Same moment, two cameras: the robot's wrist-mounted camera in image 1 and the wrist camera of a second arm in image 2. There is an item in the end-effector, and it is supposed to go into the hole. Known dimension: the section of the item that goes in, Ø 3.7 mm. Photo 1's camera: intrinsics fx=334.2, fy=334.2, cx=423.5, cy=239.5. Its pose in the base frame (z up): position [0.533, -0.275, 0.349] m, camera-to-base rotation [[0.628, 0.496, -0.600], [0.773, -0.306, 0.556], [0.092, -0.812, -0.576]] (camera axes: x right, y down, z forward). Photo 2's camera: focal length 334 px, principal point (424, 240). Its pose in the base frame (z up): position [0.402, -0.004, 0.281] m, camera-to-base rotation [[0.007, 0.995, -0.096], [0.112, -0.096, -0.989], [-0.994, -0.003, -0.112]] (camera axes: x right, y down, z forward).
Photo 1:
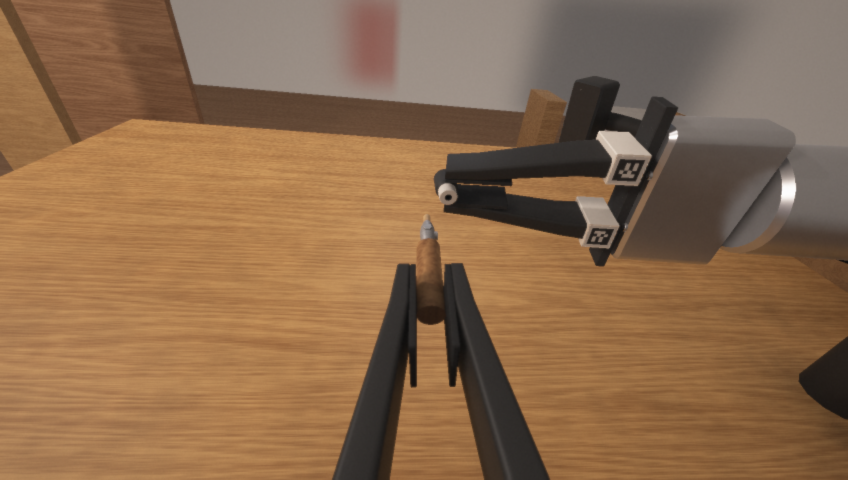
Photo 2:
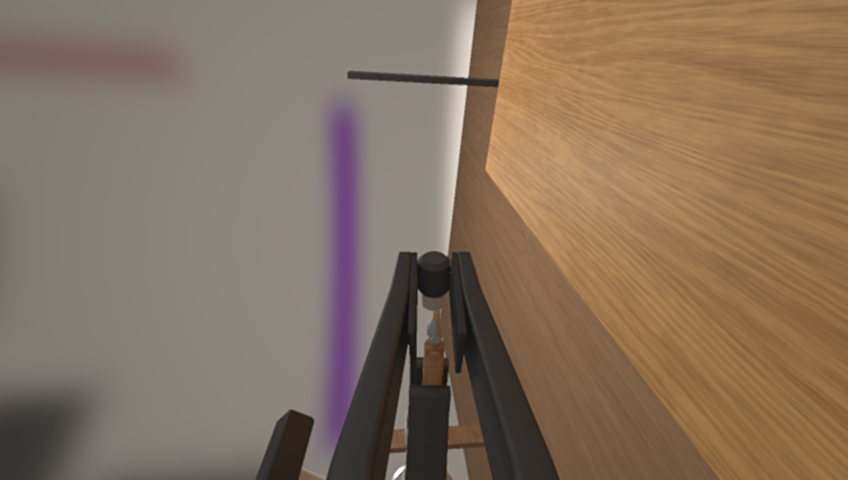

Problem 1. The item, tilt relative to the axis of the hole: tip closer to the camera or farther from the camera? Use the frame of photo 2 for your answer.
closer
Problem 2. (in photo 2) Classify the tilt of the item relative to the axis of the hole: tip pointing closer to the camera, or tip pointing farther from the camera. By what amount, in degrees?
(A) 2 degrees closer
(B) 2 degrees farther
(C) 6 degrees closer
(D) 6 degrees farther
A
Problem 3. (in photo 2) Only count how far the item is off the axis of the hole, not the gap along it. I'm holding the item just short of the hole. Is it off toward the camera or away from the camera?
It's off away from the camera.
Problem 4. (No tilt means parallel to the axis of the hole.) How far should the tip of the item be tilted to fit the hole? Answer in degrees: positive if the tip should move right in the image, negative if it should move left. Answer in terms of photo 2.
-2°
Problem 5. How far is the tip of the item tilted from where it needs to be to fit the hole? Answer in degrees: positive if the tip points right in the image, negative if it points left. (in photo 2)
+2°
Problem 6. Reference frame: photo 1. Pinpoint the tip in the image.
(426, 216)
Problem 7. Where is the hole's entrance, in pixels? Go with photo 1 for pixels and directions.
(448, 197)
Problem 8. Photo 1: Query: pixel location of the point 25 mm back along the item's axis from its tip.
(428, 245)
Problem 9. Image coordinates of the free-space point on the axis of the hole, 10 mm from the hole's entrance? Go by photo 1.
(450, 207)
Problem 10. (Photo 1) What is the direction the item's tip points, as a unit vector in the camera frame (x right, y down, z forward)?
[-0.02, -0.61, 0.79]
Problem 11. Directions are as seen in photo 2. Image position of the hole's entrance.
(433, 303)
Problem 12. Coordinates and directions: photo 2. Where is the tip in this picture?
(436, 308)
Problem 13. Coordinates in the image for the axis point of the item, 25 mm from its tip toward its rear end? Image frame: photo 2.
(434, 342)
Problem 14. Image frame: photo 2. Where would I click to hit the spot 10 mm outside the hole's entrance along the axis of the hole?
(433, 320)
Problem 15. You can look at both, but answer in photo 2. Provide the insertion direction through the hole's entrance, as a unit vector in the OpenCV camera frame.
[0.00, -0.86, -0.50]
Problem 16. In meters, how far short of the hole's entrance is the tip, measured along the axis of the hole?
0.0146 m
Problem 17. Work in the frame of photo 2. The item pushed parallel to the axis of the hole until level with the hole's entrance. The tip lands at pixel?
(437, 284)
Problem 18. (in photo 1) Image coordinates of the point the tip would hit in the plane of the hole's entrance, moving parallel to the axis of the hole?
(425, 201)
